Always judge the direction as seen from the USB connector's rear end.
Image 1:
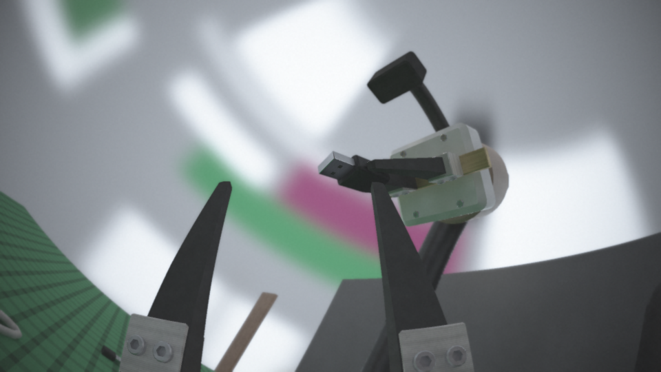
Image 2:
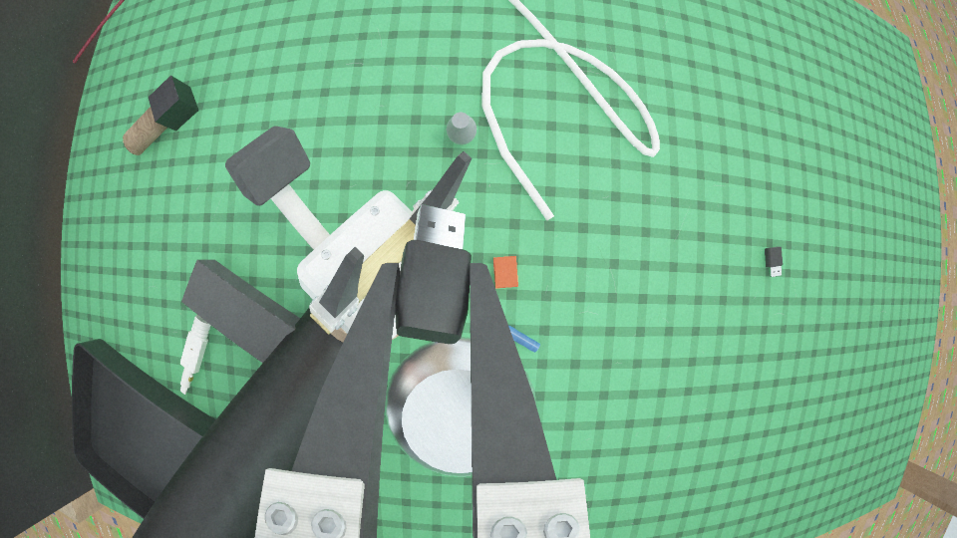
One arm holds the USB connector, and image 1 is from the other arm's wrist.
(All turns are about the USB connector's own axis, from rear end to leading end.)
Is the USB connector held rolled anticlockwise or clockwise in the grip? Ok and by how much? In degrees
Clockwise, 17°
